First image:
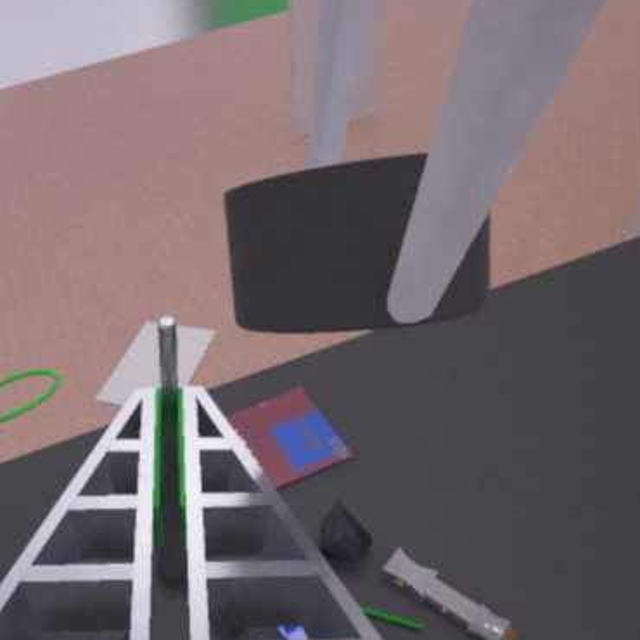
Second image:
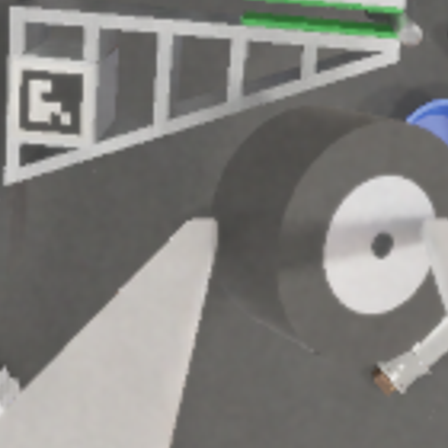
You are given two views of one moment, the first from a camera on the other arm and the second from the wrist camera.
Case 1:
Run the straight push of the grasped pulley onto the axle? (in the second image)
Not yet. Tilt the grasped pulley's rear end 33 deg left and 2 deg down in the image, pivoting on its leading end. Shift the grasped pulley 18.5 mm right and 29.6 mm up in the image. Then push it straight on.
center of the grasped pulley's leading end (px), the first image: (354, 315)
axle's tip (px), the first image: (166, 321)
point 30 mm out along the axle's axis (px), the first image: (161, 176)
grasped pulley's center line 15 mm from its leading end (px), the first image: (349, 221)
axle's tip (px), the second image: (411, 36)
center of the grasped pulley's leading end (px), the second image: (306, 217)
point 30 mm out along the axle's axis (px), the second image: (431, 61)
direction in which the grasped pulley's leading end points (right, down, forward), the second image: [-0.55, -0.16, 0.82]
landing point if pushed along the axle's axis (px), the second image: (306, 196)
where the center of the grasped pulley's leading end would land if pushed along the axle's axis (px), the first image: (339, 372)
